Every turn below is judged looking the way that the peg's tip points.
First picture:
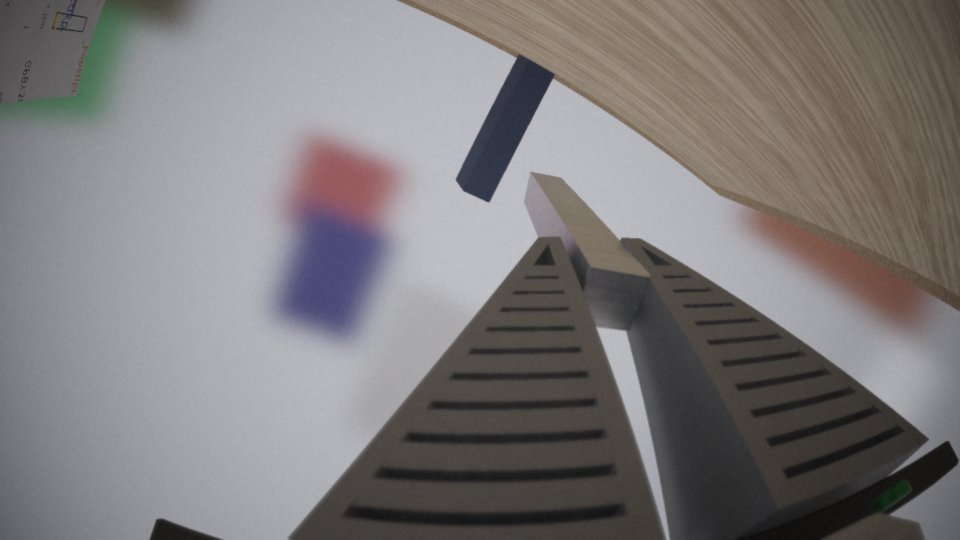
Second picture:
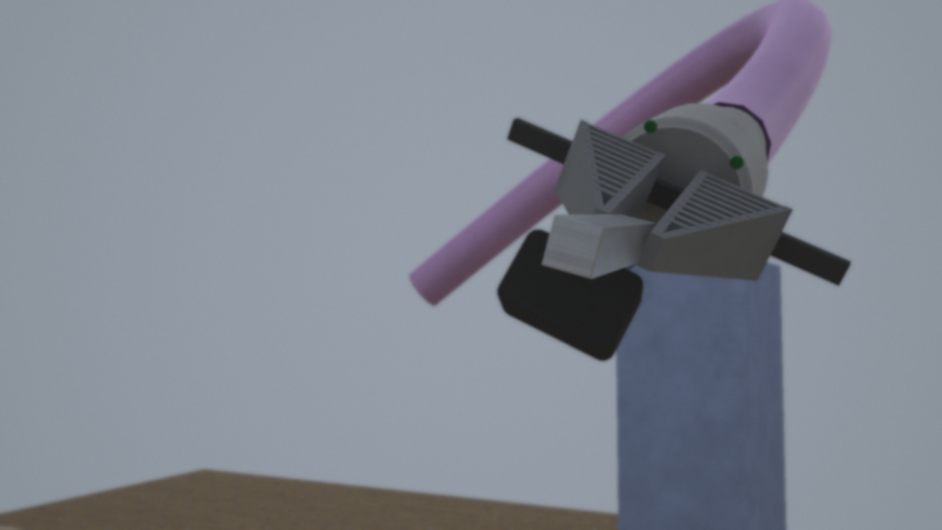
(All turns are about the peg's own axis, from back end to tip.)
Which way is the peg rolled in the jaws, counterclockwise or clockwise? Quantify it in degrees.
Clockwise, 9.8°
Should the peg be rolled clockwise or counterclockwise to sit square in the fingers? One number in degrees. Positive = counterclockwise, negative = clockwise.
9.8
